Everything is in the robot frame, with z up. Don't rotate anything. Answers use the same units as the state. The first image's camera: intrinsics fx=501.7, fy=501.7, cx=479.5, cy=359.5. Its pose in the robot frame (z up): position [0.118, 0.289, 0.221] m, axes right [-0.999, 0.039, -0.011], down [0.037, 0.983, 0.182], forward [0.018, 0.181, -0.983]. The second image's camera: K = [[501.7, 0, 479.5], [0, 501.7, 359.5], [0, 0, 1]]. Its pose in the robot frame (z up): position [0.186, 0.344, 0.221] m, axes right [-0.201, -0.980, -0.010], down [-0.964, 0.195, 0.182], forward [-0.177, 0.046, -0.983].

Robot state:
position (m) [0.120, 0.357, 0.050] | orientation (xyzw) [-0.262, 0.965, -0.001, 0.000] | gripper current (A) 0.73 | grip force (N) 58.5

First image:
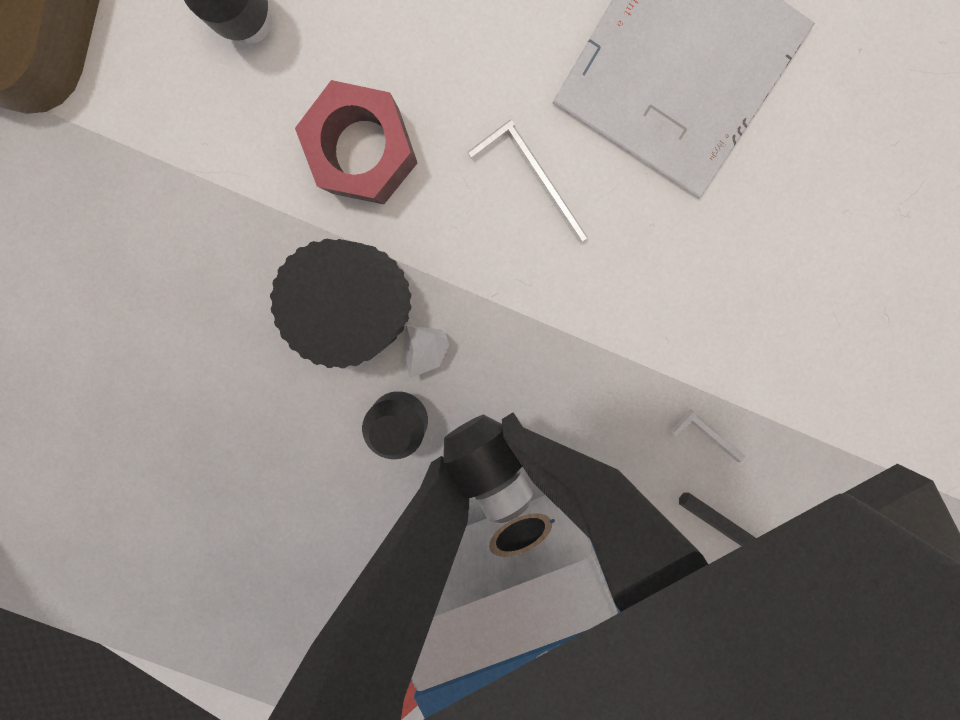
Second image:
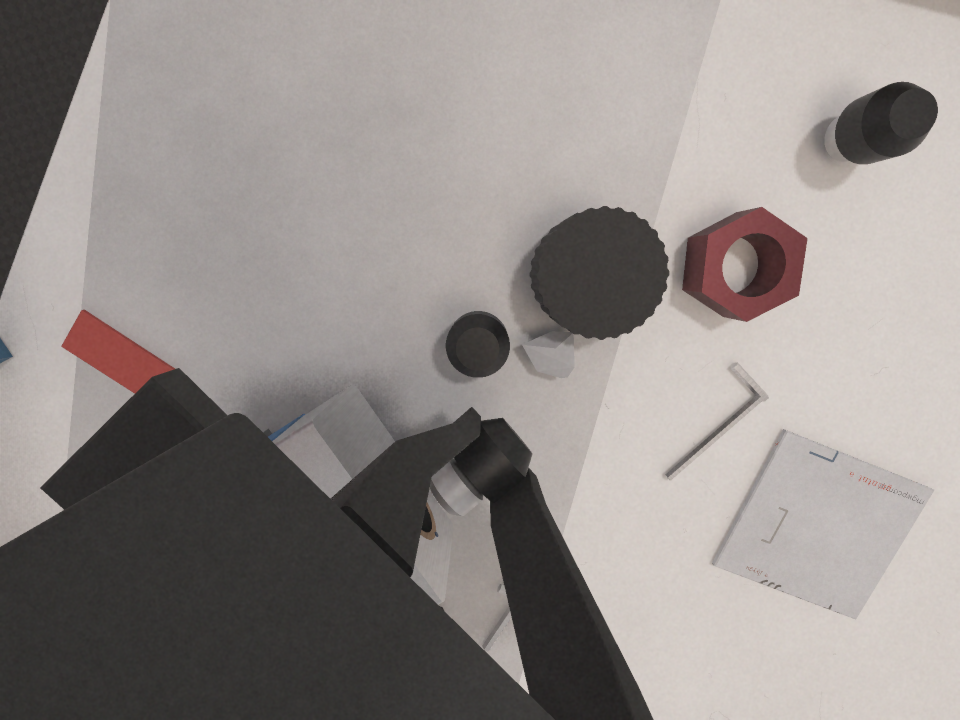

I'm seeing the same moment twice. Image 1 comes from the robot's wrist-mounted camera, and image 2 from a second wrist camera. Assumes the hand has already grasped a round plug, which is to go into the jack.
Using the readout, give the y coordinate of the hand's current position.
0.357 m
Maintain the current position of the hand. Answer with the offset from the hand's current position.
[0.000, 0.000, 0.000]
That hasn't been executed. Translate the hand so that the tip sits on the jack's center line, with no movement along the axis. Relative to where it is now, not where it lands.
[0.001, 0.001, -0.002]
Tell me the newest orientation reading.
[-0.262, 0.965, -0.001, 0.000]
